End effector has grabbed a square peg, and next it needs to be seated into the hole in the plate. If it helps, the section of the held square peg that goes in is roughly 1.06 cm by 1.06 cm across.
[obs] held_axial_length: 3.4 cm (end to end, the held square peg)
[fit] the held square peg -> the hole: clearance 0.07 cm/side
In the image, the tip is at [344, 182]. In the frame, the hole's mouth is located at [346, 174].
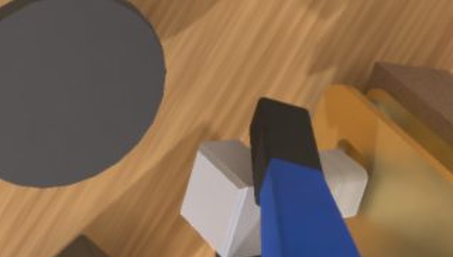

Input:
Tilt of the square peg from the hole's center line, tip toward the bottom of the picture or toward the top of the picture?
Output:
Up
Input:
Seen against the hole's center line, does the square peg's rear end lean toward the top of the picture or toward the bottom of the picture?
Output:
Down
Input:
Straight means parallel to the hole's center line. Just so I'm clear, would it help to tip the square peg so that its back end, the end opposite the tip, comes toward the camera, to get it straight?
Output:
No
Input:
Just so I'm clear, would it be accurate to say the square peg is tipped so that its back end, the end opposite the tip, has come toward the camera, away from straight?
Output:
Yes
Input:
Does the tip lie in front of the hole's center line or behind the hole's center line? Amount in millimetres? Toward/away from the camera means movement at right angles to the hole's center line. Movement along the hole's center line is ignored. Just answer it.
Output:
In front, 3 mm
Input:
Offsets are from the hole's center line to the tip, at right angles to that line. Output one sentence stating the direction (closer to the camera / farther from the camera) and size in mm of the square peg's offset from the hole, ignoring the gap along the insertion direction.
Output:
The square peg is 3 mm closer to the camera.
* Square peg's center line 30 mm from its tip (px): [228, 198]
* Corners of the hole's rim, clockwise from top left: [340, 133], [371, 164], [352, 217], [322, 184]
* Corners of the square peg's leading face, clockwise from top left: [334, 145], [370, 173], [354, 220], [319, 190]
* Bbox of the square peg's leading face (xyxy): [319, 145, 370, 220]
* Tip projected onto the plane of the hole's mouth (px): [354, 182]
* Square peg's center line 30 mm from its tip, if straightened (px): [213, 175]
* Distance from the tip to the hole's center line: 3 mm
